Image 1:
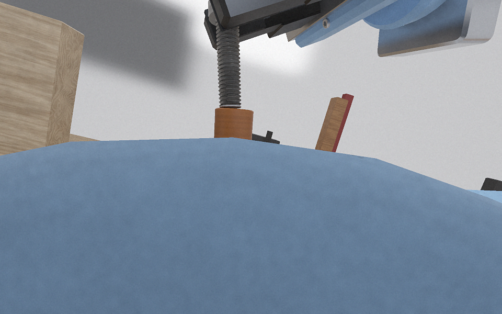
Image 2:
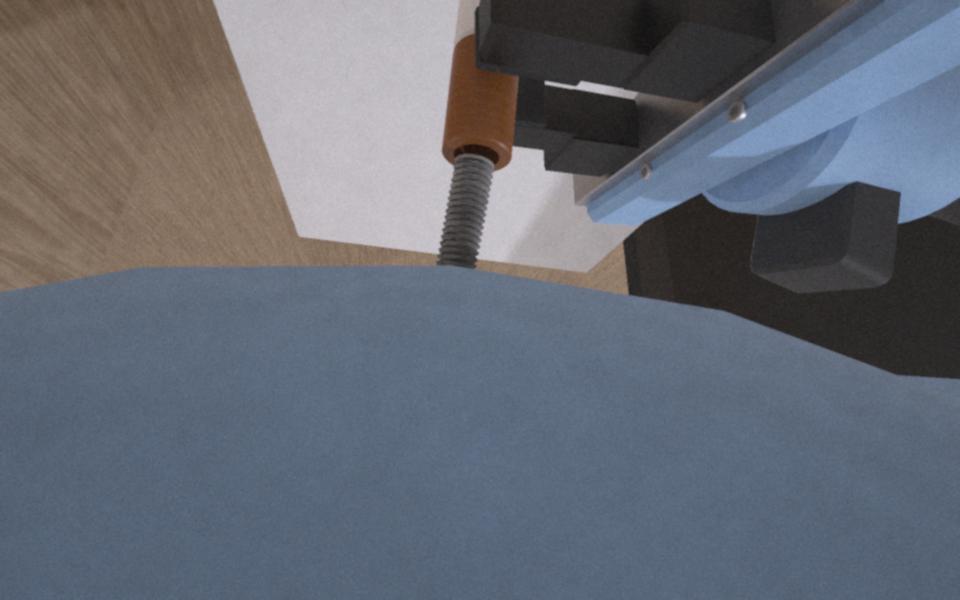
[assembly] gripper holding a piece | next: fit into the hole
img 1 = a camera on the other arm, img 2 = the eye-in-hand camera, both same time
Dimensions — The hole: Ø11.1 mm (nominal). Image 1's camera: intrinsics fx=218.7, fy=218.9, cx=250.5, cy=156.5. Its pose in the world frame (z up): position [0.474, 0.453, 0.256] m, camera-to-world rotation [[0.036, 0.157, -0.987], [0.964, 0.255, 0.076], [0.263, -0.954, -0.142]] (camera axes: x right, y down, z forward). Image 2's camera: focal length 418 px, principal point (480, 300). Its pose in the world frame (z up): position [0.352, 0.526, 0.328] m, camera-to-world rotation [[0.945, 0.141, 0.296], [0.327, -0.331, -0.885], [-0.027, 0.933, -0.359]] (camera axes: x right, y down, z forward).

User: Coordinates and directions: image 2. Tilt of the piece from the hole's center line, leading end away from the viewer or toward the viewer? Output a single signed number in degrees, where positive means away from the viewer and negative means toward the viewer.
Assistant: -4

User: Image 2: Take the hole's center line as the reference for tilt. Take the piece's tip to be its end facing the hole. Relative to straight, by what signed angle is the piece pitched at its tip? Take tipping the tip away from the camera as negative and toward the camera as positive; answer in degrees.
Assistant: +4°

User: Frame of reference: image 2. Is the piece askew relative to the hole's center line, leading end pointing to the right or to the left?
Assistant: right

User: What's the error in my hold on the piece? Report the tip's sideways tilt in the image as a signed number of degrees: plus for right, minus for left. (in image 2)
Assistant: 4°

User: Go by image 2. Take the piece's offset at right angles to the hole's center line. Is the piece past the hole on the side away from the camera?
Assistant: Yes

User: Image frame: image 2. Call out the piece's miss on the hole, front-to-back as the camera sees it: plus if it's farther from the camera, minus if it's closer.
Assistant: +2 mm
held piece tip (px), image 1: (230, 107)
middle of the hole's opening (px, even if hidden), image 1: (234, 109)
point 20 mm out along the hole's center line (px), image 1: (237, 61)
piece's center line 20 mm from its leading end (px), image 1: (228, 60)
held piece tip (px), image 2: (474, 162)
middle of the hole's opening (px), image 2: (476, 156)
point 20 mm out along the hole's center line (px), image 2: (468, 236)
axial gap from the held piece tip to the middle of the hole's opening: 1 mm
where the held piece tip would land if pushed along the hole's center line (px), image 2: (475, 160)
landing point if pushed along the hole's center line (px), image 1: (230, 109)

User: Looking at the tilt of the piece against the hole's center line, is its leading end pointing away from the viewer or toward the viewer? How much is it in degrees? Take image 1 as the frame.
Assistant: 3° toward
